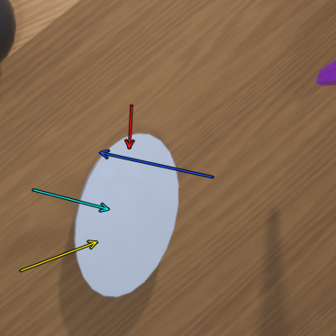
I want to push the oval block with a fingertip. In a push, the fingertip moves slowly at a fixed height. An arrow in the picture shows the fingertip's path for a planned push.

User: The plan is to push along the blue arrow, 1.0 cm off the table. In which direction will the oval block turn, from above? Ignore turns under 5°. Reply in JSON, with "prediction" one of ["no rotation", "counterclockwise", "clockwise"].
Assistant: {"prediction": "counterclockwise"}
